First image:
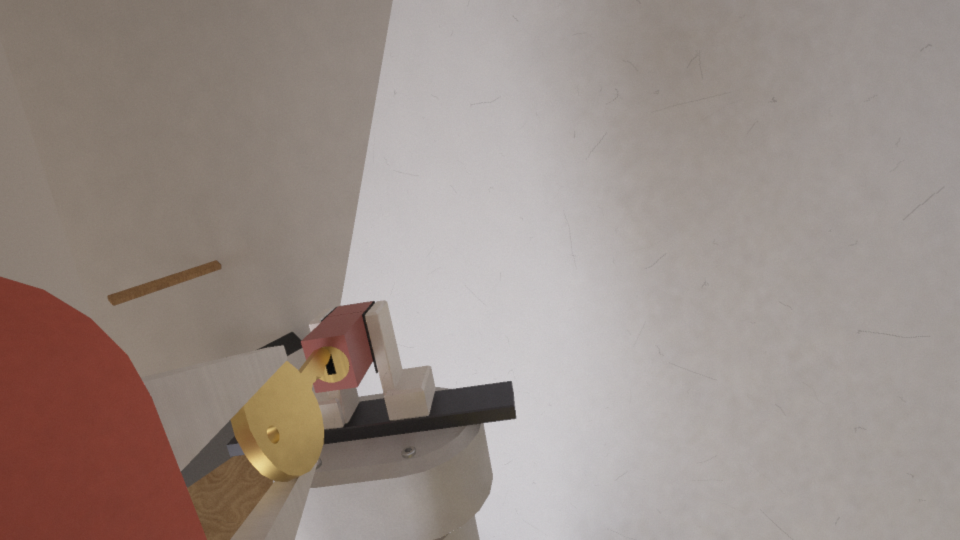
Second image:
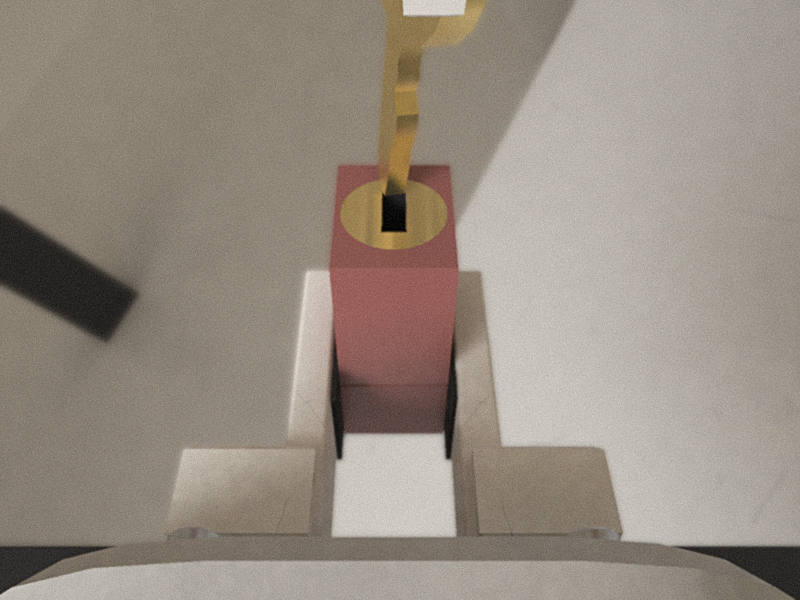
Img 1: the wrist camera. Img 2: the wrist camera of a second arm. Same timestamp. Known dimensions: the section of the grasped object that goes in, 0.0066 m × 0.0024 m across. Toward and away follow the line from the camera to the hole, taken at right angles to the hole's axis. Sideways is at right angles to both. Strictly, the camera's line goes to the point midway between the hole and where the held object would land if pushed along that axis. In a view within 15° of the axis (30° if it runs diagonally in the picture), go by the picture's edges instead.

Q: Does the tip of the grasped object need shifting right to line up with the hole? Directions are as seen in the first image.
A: yes
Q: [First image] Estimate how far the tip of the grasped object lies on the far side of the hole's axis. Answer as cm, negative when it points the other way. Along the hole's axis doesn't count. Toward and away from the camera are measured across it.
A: -0.2
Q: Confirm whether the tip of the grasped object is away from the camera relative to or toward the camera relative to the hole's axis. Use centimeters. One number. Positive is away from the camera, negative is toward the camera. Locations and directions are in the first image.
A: -0.2
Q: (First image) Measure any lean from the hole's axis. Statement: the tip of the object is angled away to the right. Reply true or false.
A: false
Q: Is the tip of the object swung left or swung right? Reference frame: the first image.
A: It's swung left.
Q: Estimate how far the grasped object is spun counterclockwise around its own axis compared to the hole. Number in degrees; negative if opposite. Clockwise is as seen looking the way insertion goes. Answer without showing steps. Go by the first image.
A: +16
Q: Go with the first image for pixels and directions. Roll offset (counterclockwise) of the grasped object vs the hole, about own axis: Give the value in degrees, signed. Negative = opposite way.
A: +16
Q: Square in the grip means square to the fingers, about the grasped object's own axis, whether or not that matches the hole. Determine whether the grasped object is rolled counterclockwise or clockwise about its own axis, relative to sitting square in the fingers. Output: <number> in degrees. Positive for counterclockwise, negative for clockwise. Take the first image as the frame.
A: +16
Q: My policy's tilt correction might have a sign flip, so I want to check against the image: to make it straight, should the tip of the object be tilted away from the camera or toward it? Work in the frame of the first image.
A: The tip should be tilted toward the camera.
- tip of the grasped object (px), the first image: [325, 353]
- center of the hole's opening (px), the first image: [329, 364]
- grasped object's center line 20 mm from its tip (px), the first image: [303, 385]
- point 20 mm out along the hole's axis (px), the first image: [302, 398]
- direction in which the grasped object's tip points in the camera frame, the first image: [-0.06, -0.23, 0.97]
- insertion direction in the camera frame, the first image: [0.02, -0.24, 0.97]
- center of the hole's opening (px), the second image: [393, 212]
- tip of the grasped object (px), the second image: [392, 189]
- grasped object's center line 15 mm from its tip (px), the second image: [403, 77]
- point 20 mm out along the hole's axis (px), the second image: [393, 54]
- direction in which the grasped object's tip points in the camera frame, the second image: [-0.08, 0.67, 0.74]
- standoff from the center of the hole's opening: 0.0 cm
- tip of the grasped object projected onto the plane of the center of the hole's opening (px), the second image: [392, 191]
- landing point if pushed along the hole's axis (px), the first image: [325, 353]
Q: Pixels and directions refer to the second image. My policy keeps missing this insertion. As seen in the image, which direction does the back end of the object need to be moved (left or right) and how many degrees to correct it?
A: Left, 5 degrees
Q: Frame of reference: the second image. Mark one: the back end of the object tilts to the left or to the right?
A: right
